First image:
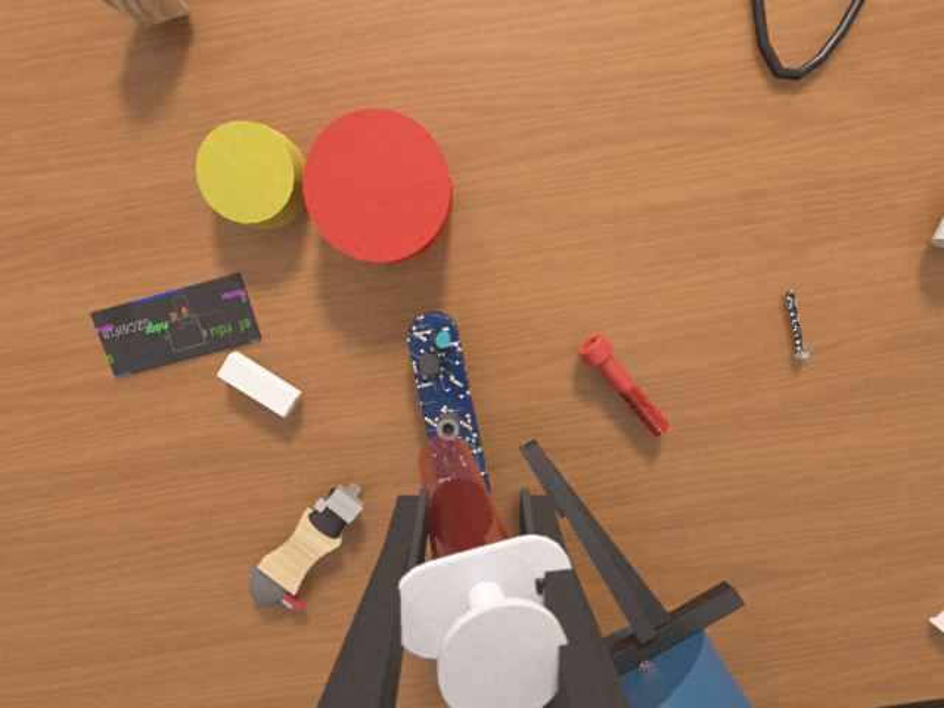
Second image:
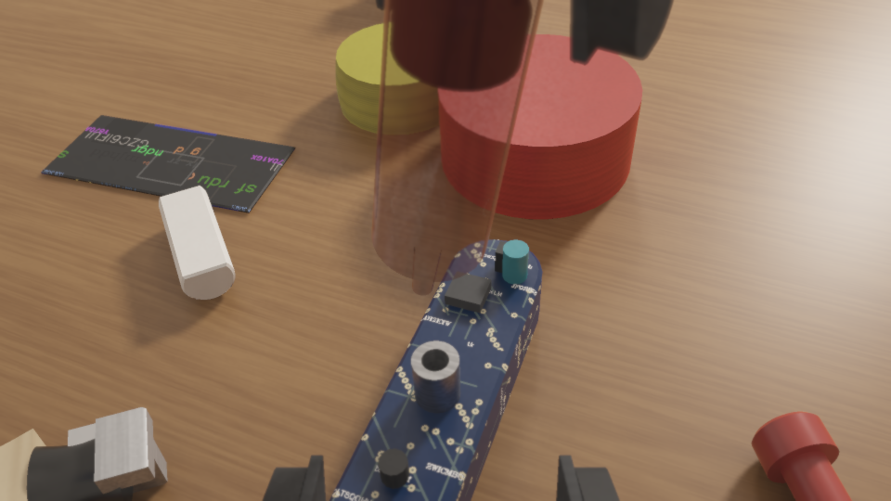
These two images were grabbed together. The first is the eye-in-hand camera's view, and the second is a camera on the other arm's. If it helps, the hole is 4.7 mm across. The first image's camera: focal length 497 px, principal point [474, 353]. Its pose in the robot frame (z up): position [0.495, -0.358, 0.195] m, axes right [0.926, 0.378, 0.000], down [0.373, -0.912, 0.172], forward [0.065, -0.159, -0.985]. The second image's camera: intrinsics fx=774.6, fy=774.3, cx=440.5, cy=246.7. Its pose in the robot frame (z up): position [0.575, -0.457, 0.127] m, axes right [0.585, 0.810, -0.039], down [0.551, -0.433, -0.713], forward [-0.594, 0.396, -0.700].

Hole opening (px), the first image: [447, 429]
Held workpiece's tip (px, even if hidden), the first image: [440, 446]
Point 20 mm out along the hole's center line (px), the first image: [444, 449]
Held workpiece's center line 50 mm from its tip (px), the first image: [462, 521]
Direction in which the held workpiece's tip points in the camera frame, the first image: [-0.17, -0.16, 0.97]
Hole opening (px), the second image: [435, 360]
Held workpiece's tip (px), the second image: [422, 287]
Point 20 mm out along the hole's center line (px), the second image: [429, 277]
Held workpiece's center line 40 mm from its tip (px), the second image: [453, 70]
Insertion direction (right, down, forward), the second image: [0.04, 0.71, 0.70]
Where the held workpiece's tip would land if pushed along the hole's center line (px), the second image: [428, 356]
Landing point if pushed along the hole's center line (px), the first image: [444, 429]
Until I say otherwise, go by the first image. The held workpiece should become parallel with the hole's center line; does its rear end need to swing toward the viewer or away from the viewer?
Away
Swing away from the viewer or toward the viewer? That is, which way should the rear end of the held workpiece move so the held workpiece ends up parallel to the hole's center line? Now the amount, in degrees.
Away, 2°
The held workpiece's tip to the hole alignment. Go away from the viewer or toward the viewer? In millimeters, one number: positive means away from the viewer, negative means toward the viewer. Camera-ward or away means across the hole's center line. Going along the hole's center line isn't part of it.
-0.3
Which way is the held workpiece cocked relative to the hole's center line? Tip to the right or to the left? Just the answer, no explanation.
Left
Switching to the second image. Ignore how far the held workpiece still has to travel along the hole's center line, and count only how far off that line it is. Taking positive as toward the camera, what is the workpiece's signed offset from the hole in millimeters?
-0.8 mm
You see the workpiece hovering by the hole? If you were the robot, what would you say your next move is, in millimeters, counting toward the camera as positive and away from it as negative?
+0.8 mm
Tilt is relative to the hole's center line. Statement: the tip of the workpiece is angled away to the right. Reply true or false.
false
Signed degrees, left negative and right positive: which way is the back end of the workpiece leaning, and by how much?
+8°
